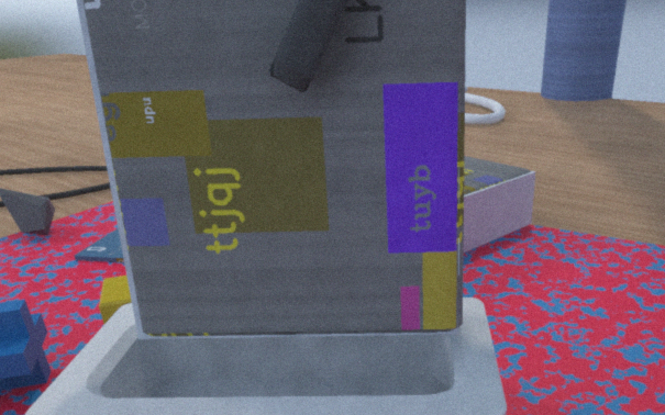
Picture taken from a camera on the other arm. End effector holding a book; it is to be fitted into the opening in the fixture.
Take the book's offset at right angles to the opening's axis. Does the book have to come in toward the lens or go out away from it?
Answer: in
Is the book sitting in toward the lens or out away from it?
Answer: out
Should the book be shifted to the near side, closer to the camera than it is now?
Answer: Yes
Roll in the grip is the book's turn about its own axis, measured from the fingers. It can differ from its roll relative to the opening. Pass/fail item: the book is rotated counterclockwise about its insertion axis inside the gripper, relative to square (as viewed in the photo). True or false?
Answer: False
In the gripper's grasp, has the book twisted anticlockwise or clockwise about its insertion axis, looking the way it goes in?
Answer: Clockwise
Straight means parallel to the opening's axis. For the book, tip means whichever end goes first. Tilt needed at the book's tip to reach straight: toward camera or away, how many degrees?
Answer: Away, 9°
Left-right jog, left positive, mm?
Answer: 6 mm
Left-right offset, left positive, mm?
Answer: -6 mm
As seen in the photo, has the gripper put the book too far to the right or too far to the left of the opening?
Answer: It has put it too far to the right.
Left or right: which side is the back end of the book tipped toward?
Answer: Right
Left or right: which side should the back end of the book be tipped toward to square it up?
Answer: Left
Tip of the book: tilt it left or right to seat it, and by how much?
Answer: Right by 2°
